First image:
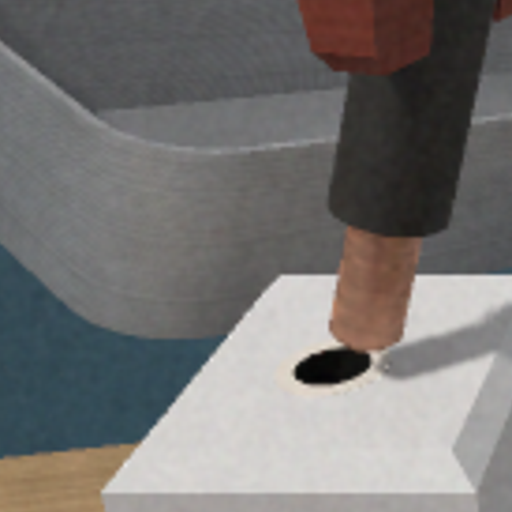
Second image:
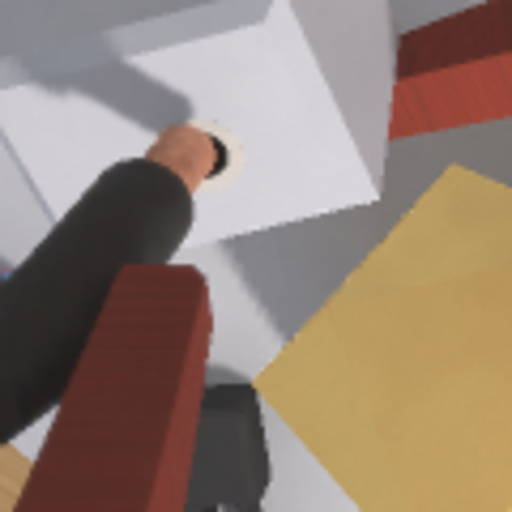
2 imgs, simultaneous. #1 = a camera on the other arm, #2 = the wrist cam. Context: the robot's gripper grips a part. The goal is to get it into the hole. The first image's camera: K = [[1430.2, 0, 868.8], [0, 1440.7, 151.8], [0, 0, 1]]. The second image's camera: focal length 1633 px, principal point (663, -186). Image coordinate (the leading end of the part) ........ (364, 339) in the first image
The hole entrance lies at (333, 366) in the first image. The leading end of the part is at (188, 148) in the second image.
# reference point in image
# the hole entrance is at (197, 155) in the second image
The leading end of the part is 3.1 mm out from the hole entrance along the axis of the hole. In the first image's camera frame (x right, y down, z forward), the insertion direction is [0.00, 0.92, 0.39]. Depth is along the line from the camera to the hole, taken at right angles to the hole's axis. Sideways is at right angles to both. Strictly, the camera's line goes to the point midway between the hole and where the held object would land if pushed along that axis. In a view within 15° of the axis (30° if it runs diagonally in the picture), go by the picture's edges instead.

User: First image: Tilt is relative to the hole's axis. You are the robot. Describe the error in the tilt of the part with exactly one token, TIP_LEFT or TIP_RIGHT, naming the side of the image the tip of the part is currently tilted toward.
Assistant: TIP_LEFT
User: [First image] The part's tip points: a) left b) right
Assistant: a
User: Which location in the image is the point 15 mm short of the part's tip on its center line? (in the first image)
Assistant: (398, 162)
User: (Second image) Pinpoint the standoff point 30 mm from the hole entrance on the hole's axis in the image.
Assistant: (127, 412)
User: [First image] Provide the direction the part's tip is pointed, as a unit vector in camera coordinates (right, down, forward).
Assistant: [-0.28, 0.91, 0.30]
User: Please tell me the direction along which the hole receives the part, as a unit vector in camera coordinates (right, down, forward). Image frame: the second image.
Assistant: [-0.07, -0.48, 0.87]
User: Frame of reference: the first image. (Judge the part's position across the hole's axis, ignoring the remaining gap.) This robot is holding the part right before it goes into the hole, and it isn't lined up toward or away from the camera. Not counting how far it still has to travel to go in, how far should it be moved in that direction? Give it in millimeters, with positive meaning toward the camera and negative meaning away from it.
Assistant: -2 mm
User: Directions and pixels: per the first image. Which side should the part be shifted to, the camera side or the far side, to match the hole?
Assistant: The far side, 2 mm.
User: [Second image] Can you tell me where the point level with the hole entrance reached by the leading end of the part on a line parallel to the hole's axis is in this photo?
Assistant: (195, 126)
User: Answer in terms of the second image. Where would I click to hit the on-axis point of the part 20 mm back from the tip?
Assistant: (99, 261)
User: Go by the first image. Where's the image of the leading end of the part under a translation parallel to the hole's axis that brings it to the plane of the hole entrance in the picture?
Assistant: (369, 374)
